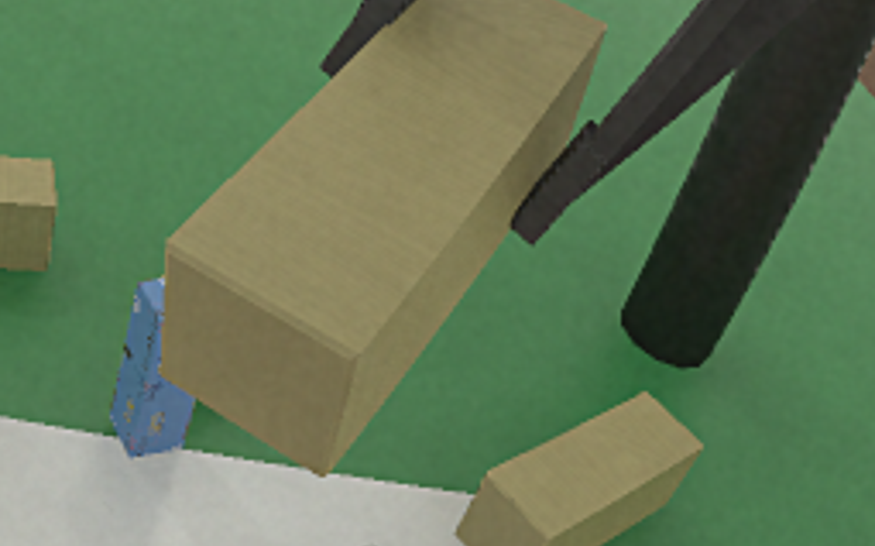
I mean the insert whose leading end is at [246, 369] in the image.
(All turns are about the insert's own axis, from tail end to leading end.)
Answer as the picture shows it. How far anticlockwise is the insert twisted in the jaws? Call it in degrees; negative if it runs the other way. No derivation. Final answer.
18
